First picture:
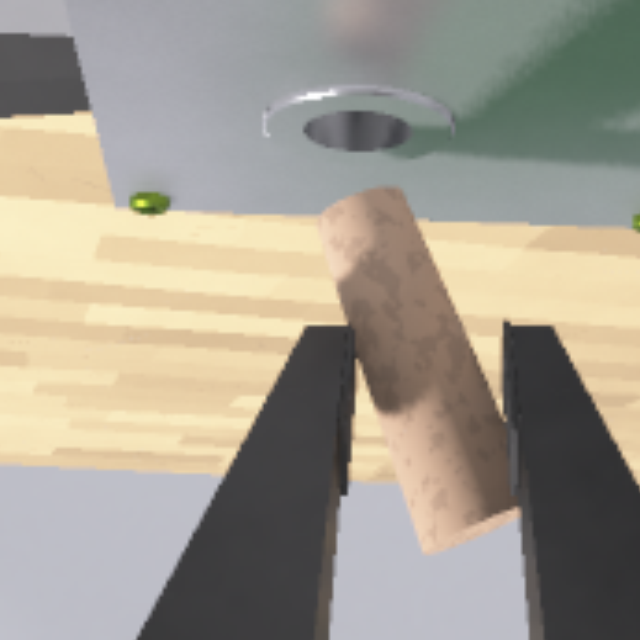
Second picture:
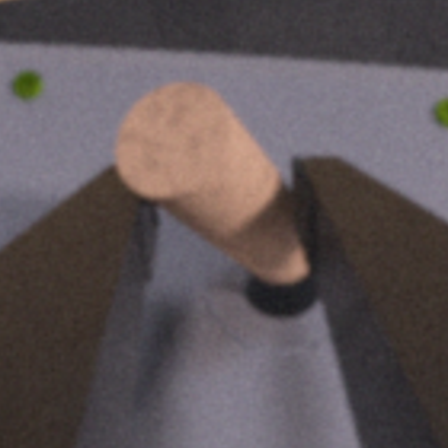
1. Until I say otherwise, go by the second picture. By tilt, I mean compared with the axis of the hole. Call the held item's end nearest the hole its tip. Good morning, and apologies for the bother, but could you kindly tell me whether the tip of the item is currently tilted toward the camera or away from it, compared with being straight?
Away
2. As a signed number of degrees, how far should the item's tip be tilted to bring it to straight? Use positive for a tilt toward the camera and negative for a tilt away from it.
+6°
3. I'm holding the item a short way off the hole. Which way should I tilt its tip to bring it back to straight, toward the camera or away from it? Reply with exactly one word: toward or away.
toward
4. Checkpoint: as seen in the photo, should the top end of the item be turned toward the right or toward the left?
right
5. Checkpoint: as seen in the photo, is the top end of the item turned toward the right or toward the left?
left
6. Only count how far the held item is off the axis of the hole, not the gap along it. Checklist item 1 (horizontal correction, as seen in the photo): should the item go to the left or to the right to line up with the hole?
Right
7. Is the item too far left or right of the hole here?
left
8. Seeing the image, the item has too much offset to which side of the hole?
The left
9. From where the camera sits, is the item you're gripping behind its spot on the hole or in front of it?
Behind
